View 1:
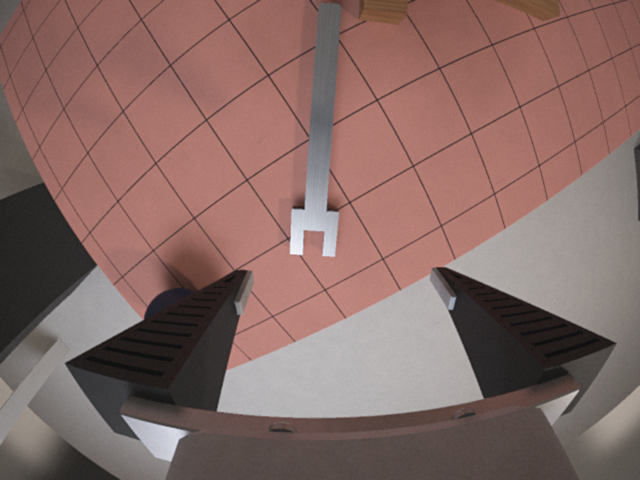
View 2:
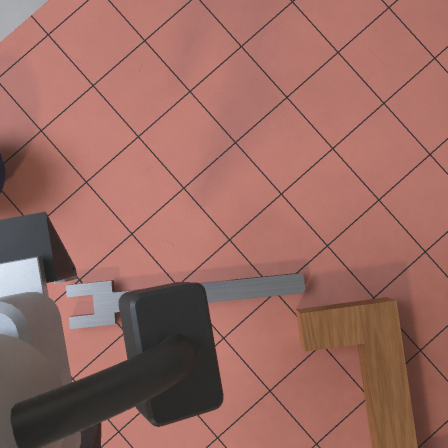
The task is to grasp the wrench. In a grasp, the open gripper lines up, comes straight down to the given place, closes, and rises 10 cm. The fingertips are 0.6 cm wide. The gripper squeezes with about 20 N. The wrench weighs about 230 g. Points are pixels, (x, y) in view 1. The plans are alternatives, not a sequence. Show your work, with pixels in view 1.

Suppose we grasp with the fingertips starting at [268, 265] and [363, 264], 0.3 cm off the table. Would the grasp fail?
Way in: clear.
Between the pads: nothing. They close 0.7 cm to the side of it.
Answer: Yes

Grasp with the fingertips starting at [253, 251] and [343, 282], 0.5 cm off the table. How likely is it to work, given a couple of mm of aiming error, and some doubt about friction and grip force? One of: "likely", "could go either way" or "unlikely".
Way in: clear.
Between the pads: nothing. They close 0.8 cm to the side of it.
Answer: unlikely
